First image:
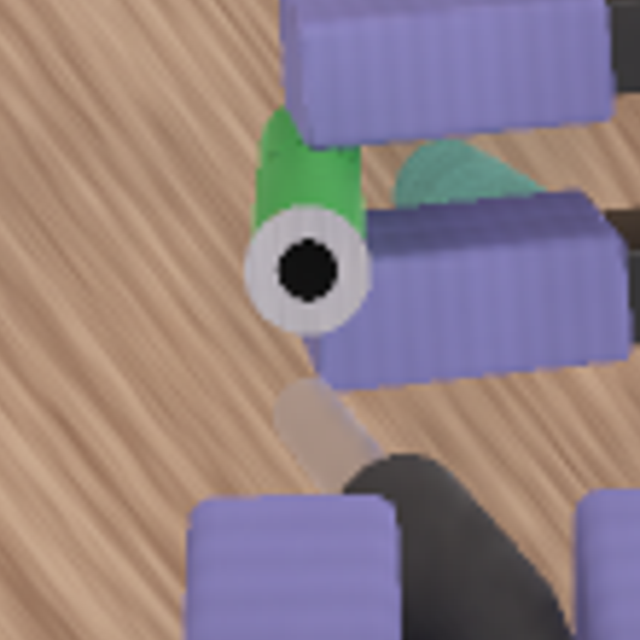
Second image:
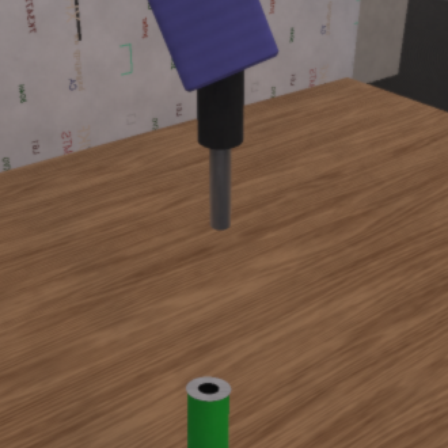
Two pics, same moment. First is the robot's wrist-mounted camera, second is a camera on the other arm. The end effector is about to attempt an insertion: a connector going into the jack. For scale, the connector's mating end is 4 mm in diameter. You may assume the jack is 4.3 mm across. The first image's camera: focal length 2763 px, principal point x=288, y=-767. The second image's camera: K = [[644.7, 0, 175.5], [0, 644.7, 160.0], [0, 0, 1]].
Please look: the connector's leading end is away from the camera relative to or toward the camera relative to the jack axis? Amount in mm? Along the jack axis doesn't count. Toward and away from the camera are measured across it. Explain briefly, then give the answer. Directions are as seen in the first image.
The first image: tip at x=303, y=409, jack at x=307, y=270
The second image: tip at x=220, y=226, jack at x=208, y=388
Let g be the gap along the axis, d the offset away from the first image's camera, and s the offset to the right in the first image
s ≈ -0.1 mm
In the first image it looks 7.6 mm out along the axis: 0.28 g + 0.96 d = 7.6
In the second image it looks 28.5 mm out along the axis: 0.86 g + 0.01 d - 0.5 s = 28.5
Solving: g = 33.1 mm, d = -1.7 mm
=> 1.7 mm toward
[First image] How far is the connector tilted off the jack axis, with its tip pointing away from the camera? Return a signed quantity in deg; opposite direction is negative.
0
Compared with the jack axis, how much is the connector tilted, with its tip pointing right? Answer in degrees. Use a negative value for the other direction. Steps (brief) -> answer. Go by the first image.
Tip at x=303, y=409
30 mm back along its center line: x=477, y=631
If it were straight, that would be at x=299, y=633
The difference has a component of 178.6 px right
At about 21.0 px/mm, that's 178.6 / 21.0 = 8.5 mm
Its tail end leans asin(8.5 / 30) = 16° that way, so its tip points left
=> -16
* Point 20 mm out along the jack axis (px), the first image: x=306, y=366
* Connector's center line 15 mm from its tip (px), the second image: x=220, y=155
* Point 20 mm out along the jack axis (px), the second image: x=209, y=292
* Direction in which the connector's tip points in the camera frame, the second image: [0.03, 0.89, 0.46]
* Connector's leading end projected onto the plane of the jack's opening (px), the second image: x=218, y=388
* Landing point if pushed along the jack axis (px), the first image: x=306, y=243
